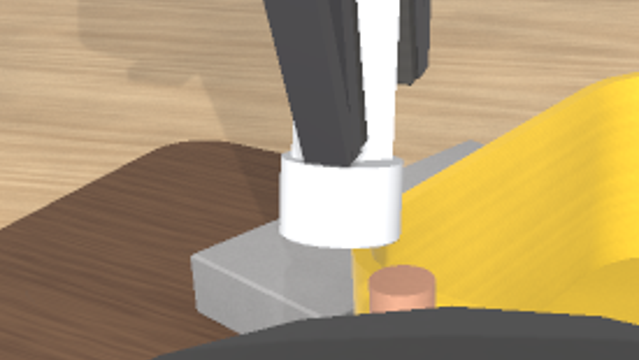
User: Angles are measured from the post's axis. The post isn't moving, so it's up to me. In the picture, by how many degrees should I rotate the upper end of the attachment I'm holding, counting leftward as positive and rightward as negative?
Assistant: 5°
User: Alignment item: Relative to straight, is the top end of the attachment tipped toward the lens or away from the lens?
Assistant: The top end is tipped 13° away from the lens.
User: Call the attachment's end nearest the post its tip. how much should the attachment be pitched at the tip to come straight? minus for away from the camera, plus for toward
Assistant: -13°
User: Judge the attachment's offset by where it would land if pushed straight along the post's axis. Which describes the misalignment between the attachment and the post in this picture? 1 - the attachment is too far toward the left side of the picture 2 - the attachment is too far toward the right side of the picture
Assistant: 1
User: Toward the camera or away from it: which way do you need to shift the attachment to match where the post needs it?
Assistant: Toward
